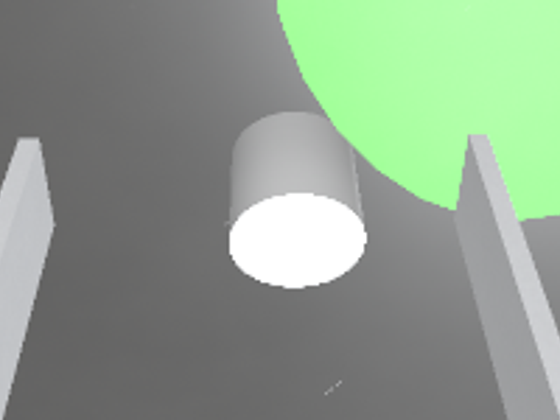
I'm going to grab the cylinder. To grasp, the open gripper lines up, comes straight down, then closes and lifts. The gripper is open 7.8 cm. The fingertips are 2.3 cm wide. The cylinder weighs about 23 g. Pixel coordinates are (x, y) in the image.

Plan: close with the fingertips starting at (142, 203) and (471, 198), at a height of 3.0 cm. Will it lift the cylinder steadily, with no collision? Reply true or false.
false
